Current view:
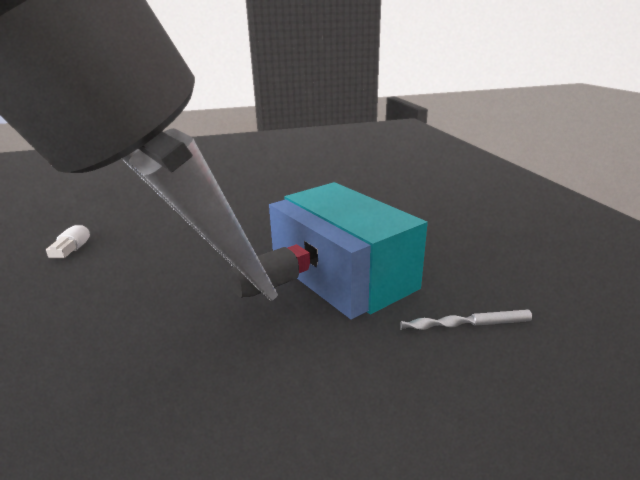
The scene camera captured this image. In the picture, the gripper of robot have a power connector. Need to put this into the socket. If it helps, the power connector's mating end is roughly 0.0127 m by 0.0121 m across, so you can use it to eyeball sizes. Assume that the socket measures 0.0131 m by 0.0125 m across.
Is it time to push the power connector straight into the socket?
Yes. It's lined up and straight, so slide it straight in.
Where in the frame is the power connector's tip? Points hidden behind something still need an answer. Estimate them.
(303, 257)
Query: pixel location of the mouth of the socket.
(311, 254)
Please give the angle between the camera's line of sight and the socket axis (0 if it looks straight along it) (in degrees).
61°
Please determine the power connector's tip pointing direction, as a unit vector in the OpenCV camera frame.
[0.80, -0.29, 0.52]
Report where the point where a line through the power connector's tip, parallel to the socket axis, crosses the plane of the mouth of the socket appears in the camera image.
(311, 254)
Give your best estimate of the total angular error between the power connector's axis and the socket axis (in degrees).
0°
